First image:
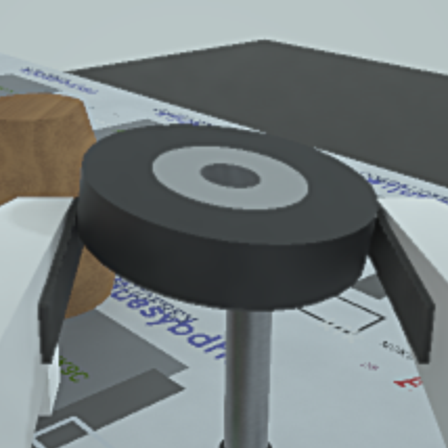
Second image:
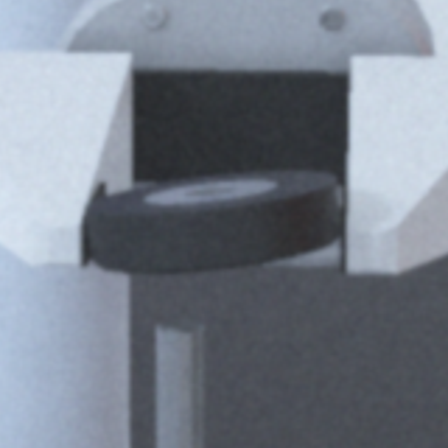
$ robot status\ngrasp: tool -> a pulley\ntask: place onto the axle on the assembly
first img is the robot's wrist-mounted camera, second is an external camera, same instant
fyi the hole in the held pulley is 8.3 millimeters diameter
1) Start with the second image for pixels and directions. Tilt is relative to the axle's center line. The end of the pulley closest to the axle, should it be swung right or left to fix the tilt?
It should be swung left.

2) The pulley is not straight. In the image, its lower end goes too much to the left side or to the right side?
right

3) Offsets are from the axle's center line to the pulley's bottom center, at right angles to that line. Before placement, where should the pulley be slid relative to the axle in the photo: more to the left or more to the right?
It should be slid more to the left.

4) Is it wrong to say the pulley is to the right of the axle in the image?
No

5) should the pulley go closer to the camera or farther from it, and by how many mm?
closer to the camera, 10.9 mm

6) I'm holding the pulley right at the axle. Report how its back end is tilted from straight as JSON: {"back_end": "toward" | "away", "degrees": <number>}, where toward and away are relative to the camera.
{"back_end": "away", "degrees": 4}
